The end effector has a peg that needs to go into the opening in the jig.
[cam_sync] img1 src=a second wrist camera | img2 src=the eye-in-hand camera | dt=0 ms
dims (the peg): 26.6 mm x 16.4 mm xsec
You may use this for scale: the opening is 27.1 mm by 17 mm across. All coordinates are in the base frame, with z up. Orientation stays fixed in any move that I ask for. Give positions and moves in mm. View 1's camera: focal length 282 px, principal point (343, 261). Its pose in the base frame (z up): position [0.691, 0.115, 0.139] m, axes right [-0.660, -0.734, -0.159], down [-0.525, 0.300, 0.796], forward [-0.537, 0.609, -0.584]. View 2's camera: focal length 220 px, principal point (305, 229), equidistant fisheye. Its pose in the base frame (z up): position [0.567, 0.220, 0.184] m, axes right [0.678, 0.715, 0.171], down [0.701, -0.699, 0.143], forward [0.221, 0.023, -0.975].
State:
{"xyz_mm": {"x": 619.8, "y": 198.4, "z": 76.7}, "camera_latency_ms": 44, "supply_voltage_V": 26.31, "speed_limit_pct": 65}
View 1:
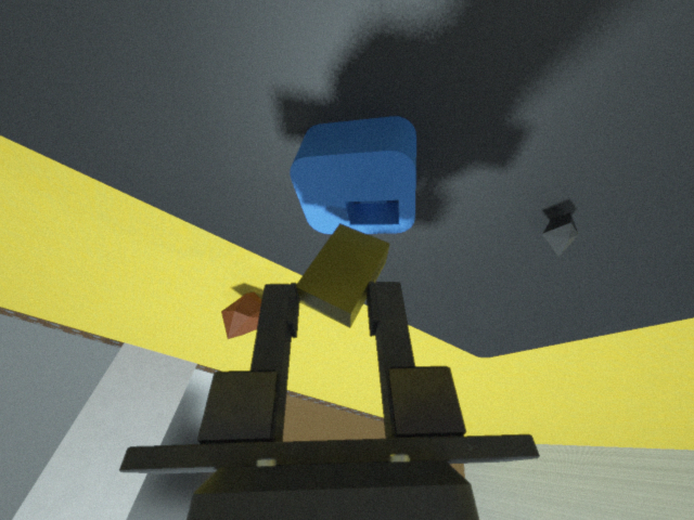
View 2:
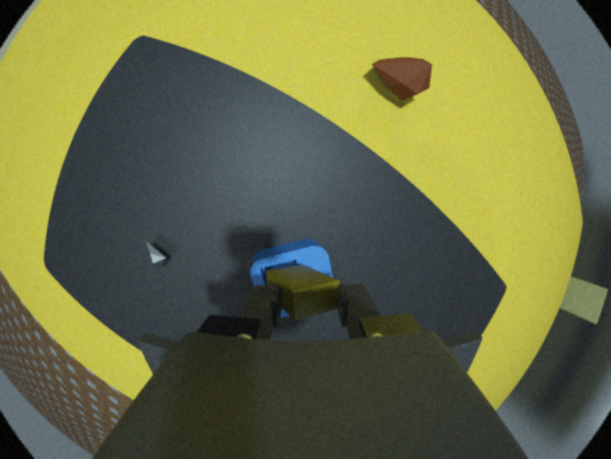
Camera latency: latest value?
44 ms

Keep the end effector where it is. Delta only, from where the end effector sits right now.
{"x": 0.0, "y": 0.0, "z": 0.0}

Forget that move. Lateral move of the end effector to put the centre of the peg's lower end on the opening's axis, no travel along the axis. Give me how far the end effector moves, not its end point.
{"x": 0.5, "y": -4.0, "z": 0.0}
